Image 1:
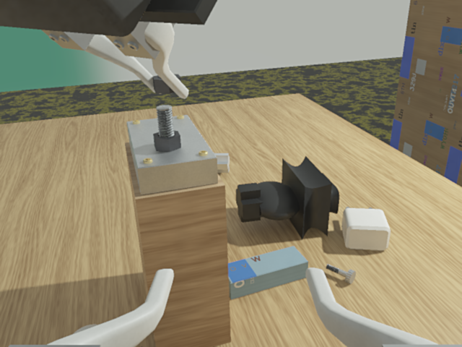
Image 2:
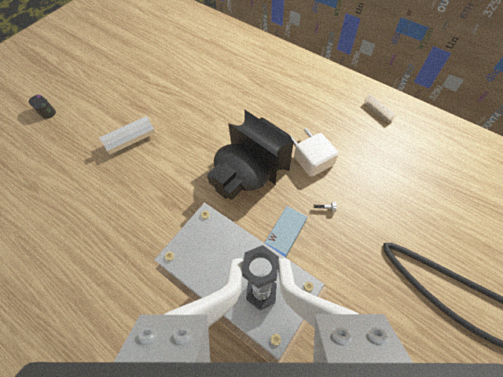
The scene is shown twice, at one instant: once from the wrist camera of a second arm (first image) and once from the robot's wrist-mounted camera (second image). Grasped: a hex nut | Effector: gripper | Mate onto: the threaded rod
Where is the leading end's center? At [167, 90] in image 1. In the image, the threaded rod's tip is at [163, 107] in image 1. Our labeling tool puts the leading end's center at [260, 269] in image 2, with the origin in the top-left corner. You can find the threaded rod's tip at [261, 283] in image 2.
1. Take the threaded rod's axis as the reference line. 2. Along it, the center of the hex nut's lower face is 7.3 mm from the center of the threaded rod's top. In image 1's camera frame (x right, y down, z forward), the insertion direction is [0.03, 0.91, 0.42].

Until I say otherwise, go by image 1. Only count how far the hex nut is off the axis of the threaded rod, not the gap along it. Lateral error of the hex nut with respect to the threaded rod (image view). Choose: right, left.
Right
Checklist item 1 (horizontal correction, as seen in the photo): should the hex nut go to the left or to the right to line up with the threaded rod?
Left
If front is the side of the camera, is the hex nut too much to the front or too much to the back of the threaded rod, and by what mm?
Too much to the back, 2.9 mm.
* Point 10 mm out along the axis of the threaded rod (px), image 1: [161, 86]
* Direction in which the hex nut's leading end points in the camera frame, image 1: [0.03, 0.91, 0.42]
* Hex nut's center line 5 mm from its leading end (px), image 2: [260, 265]
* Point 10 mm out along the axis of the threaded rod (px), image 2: [261, 277]
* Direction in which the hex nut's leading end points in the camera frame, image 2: [0.03, 0.48, 0.88]
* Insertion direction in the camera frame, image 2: [0.03, 0.48, 0.88]
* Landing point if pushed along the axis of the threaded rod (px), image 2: [260, 273]
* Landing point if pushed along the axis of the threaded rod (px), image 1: [169, 105]
